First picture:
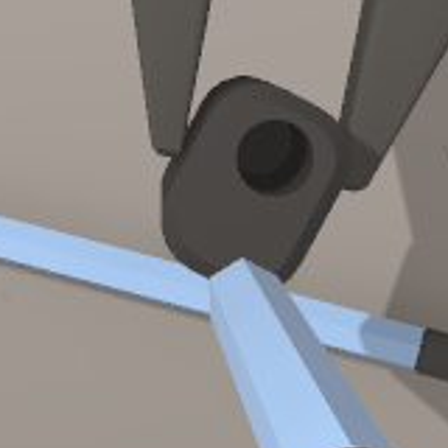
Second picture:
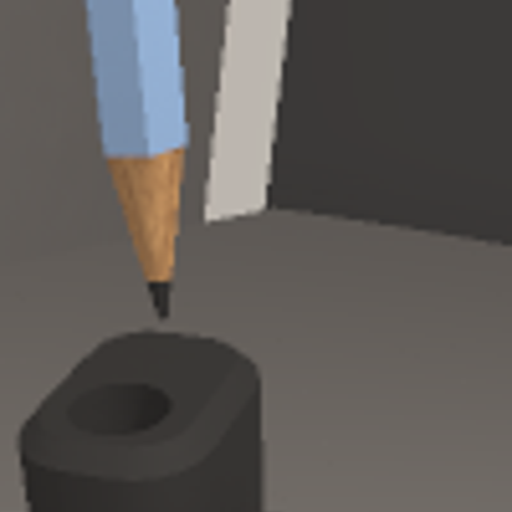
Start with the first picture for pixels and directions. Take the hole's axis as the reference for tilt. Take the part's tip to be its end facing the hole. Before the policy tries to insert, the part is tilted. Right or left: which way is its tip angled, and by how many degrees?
Left, 2.1 degrees
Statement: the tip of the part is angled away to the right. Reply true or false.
false
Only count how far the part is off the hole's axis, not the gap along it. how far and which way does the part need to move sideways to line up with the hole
6.0 mm right
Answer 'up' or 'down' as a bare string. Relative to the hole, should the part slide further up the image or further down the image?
up
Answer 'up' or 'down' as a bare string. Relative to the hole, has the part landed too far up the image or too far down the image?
down
